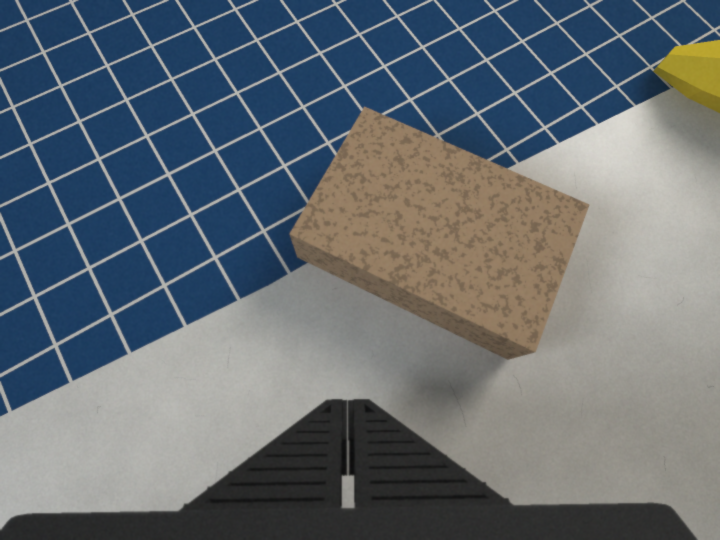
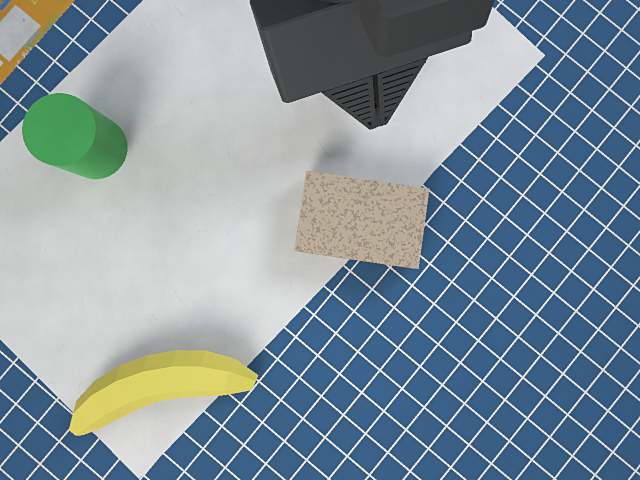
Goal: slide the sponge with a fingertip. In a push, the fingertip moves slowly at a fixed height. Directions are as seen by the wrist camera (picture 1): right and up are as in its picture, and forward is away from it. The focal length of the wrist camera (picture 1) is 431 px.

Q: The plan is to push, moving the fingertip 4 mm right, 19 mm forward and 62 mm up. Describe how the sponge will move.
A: It slides, and turns clockwise by about 20° (seen from above).

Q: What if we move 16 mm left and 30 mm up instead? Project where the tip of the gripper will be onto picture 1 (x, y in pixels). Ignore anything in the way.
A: [298, 322]

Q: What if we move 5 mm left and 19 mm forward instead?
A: [337, 399]

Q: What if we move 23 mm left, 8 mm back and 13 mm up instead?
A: [272, 385]

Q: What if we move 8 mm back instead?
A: [347, 426]
